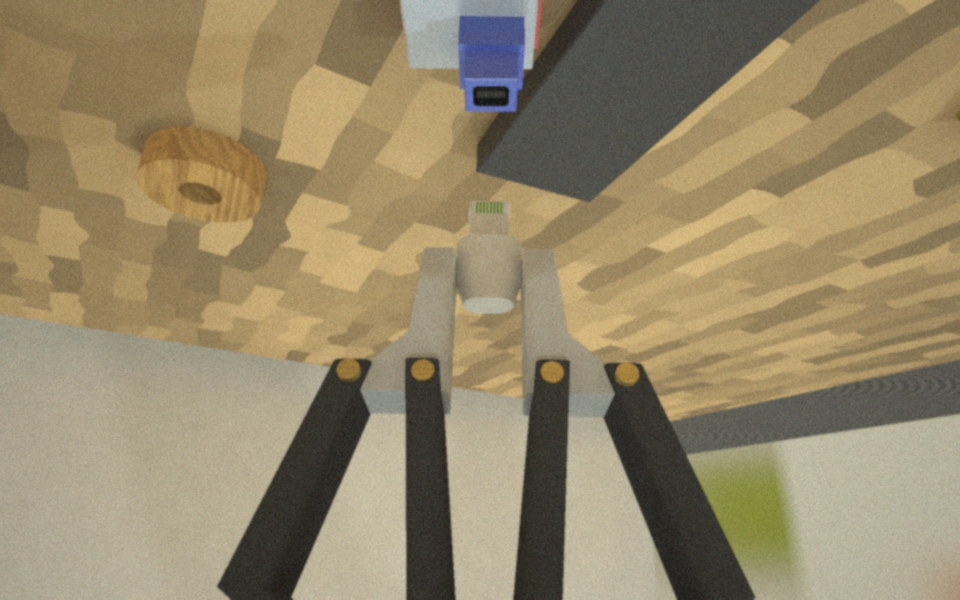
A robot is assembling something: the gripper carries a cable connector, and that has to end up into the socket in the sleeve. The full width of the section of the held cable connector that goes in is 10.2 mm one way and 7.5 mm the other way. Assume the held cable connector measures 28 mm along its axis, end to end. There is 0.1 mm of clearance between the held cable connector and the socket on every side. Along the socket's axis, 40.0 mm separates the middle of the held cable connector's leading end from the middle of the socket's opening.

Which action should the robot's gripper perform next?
It's lined up and straight, so push it straight in.
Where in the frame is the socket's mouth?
[490, 96]
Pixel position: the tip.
[489, 209]
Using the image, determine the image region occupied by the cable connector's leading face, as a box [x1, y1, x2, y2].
[469, 200, 509, 218]
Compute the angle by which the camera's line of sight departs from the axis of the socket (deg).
43
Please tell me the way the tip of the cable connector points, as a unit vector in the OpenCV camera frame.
[0.02, -0.88, 0.47]
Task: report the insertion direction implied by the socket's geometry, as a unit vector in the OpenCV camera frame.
[0.02, -0.89, 0.46]
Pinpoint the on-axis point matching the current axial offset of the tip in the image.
[489, 209]
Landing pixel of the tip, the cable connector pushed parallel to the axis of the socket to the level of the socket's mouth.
[490, 96]
